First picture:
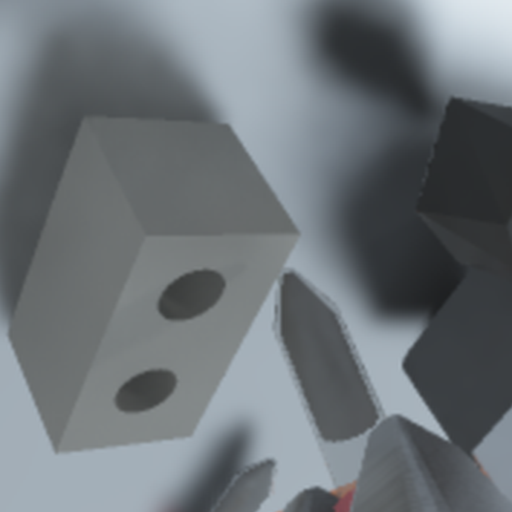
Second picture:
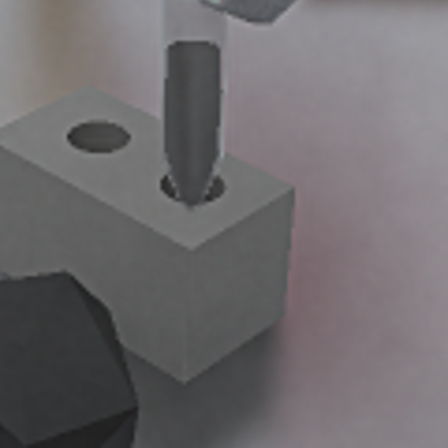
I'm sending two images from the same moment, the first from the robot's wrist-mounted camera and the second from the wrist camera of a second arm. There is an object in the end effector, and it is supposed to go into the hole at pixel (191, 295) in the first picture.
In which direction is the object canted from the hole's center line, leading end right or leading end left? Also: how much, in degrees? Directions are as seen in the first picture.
Right, 8°

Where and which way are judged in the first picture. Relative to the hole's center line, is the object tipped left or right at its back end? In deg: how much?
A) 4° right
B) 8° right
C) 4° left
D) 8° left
D

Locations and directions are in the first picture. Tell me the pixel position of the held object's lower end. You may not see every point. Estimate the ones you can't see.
(286,272)

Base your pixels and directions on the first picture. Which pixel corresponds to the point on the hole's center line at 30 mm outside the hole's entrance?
(286,465)

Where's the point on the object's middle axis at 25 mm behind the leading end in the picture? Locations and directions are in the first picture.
(349,424)

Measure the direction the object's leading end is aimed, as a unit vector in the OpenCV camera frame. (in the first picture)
[-0.36, -0.78, 0.51]

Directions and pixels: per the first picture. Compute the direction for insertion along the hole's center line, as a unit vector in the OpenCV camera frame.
[-0.48, -0.71, 0.53]

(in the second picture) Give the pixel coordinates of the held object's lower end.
(190,208)

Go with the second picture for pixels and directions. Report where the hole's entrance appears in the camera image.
(192,185)

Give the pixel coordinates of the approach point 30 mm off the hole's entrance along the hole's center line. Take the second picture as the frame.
(201,14)

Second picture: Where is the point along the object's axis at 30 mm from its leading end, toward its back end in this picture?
(193,16)

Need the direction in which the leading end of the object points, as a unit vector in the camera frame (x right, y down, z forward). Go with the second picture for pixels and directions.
[0.00, 0.92, 0.38]

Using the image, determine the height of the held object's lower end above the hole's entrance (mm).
4.2 mm

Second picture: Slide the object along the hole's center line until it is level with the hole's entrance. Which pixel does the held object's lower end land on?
(189,232)

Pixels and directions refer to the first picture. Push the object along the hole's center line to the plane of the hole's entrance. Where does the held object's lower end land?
(273,251)
